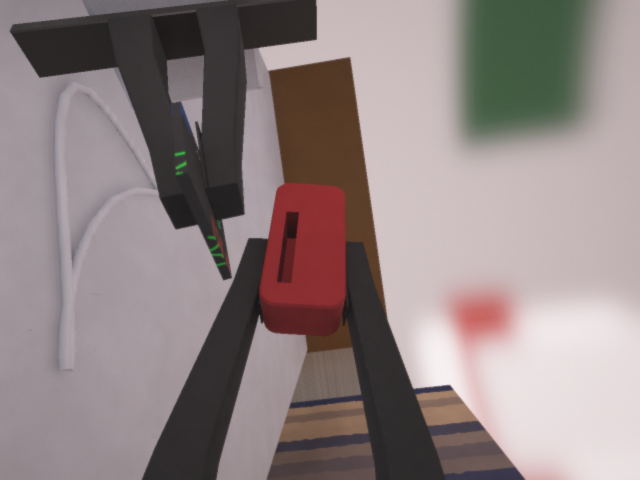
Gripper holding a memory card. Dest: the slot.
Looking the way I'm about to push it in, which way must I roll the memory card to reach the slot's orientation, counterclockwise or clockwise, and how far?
Clockwise, 19°.
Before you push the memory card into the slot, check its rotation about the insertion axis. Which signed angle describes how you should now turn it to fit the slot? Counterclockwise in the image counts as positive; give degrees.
-19°
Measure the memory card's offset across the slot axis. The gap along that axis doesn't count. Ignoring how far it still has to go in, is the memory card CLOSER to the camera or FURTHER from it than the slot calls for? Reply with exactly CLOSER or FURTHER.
CLOSER
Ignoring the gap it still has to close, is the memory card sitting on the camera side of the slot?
Yes
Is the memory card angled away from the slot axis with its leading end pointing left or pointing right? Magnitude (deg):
Right, 5 degrees
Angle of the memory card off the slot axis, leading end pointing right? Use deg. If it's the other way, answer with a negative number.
+5
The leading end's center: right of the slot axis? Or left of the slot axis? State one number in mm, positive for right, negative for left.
-17
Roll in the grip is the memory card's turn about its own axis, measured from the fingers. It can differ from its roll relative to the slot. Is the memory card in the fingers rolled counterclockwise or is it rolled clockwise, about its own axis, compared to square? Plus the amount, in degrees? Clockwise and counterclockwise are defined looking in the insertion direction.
0 degrees
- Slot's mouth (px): (288, 244)
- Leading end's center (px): (221, 242)
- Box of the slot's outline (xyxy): [276, 211, 299, 283]
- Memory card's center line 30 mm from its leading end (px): (182, 143)
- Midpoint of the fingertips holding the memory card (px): (205, 206)
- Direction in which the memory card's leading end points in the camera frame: [0.04, 0.63, 0.78]
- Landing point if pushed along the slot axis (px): (226, 259)
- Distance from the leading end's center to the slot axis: 18 mm
